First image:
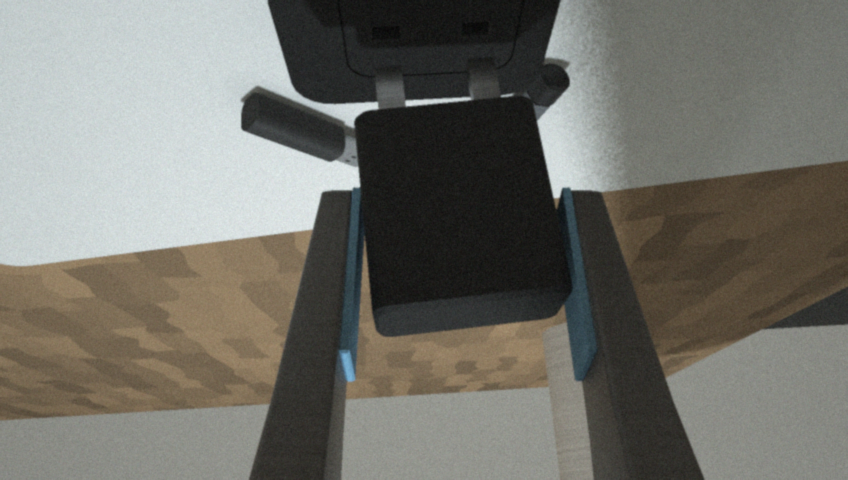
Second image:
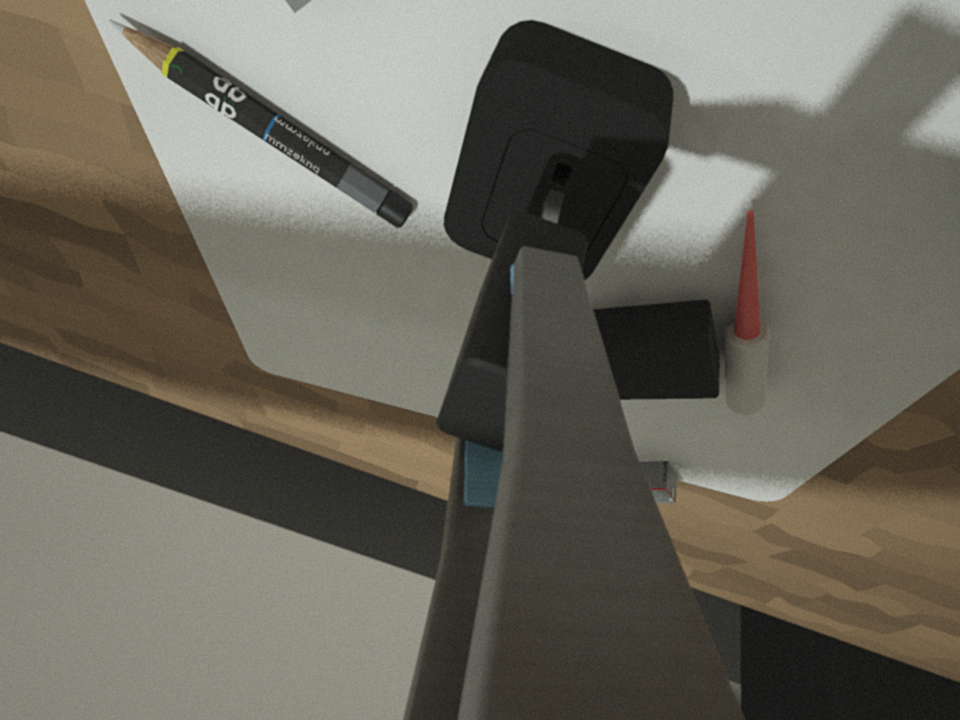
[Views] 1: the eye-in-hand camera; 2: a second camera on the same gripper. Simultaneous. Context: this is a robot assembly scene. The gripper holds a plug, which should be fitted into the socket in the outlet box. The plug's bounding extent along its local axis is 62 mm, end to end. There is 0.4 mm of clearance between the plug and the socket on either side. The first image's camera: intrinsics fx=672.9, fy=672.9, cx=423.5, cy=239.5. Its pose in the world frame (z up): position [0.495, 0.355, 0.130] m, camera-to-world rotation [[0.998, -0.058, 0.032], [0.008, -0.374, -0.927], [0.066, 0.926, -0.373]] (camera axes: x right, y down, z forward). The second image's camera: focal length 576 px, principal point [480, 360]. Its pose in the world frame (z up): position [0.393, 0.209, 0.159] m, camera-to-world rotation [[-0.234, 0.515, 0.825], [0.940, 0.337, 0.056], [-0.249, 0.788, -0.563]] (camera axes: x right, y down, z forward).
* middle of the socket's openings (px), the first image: [431, 32]
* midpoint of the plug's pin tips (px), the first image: [433, 66]
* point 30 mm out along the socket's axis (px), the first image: [440, 139]
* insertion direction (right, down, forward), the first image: [-0.07, -0.93, 0.37]
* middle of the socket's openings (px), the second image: [548, 204]
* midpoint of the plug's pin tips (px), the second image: [541, 225]
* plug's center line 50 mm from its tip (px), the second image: [500, 370]
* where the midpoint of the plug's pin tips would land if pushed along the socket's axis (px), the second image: [547, 203]
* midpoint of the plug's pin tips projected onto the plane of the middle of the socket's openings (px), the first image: [430, 33]
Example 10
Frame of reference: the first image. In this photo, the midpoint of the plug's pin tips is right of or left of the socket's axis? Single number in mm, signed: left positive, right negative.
0.1
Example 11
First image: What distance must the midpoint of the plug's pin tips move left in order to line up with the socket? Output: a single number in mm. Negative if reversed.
-0.1
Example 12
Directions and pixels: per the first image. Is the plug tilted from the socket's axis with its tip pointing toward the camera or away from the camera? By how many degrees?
0 degrees
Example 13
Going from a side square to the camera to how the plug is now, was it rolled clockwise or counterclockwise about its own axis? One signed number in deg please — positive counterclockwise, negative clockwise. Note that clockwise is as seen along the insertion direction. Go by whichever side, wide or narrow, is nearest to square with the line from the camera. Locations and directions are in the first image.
-7
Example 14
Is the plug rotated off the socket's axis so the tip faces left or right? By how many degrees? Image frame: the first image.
left, 3 degrees
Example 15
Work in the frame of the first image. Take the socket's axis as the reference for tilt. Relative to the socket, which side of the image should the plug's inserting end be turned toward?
Right
